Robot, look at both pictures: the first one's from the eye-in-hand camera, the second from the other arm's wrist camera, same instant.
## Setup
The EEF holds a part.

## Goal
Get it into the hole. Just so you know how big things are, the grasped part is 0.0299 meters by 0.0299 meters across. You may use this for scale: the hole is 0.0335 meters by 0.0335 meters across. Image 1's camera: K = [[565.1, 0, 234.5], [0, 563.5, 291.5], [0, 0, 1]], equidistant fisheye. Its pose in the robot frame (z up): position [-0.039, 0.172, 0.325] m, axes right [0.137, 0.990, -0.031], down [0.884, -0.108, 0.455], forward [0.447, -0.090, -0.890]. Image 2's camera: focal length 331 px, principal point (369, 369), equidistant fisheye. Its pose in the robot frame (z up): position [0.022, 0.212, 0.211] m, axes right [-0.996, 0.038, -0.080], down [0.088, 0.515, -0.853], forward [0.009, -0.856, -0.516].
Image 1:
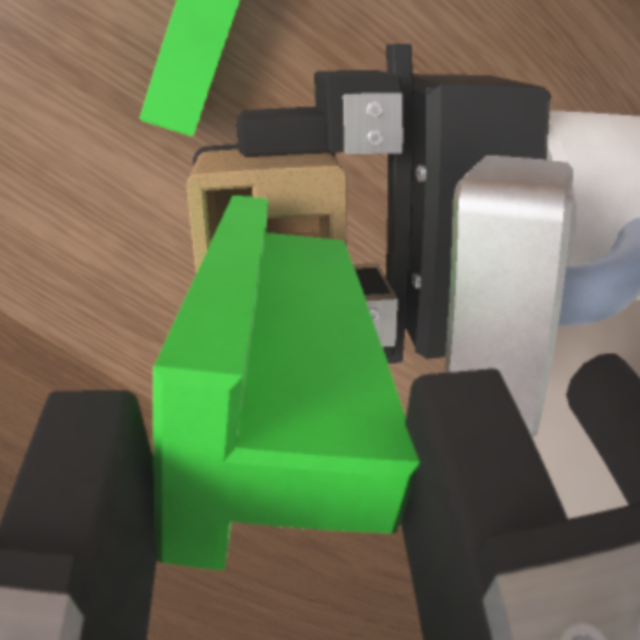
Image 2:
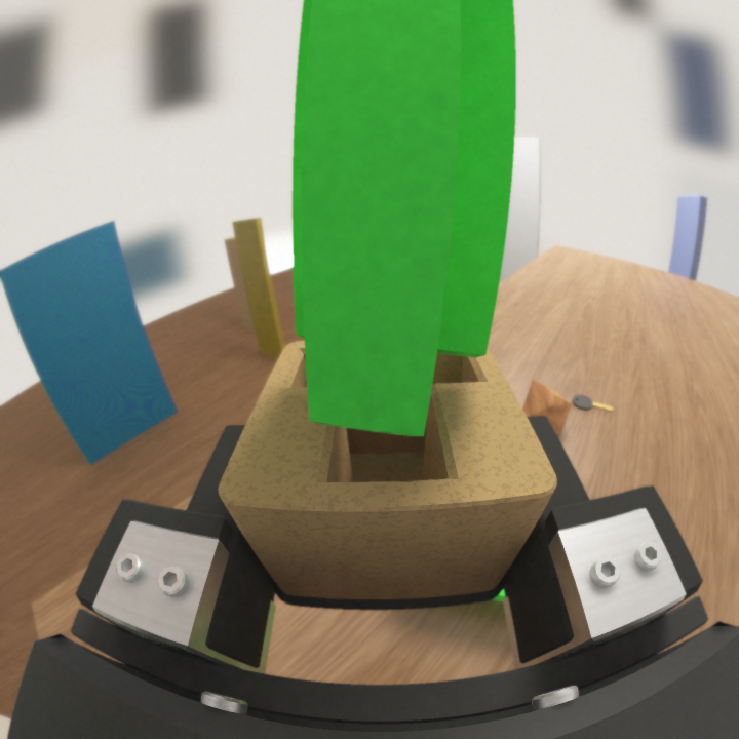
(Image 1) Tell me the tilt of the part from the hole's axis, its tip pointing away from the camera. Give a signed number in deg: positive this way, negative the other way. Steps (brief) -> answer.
Tip at (285, 254)
50 mm back along its center line: (285, 332)
If it were straight, that would be at (298, 353)
The difference has a component of 21.0 px toward the camera
At about 4.61 px/mm, that's 21.0 / 4.61 = 4.6 mm
Its tail end leans asin(4.6 / 50) = 5° that way, so its tip points away from the camera
Answer: +5
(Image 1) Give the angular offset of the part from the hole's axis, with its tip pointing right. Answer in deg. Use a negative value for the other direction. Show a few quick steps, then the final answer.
Tip at (285, 254)
50 mm back along its center line: (285, 332)
If it were straight, that would be at (298, 353)
The difference has a component of 11.3 px left
At about 5.39 px/mm, that's 11.3 / 5.39 = 2.1 mm
Its tail end leans asin(2.1 / 50) = 2° that way, so its tip points right
Answer: +2
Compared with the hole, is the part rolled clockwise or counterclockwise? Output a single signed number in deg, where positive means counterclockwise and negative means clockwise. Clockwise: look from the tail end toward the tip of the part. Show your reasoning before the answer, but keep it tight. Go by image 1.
Across its tip, its midline runs from (234, 249) to (336, 259)
Matched to the hole, that would run from (234, 256) to (336, 252)
So it's rolled about 8° clockwise
Answer: -8
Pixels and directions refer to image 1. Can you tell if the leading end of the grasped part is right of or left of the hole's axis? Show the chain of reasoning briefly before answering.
Tip at (285, 254), hole at (270, 245)
Gap along the axis ≈ 7.4 mm
Pushed straight in, it lands at (283, 244)
Its miss has a component of 13.6 px right
Scale that way ≈ 3.59 px/mm
Offset = 13.6 / 3.59 = 3.8 mm
Answer: Right
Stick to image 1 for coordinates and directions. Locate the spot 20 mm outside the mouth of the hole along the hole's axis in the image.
(272, 273)
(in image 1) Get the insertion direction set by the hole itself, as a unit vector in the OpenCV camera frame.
[0.03, -0.43, 0.90]
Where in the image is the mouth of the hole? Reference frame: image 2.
(385, 395)
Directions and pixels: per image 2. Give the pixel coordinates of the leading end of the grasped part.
(383, 368)
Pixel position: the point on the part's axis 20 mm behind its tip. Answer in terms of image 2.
(393, 218)
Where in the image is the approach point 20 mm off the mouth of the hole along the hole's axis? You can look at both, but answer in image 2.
(381, 271)
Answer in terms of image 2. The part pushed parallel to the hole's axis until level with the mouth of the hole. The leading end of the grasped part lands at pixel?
(385, 410)
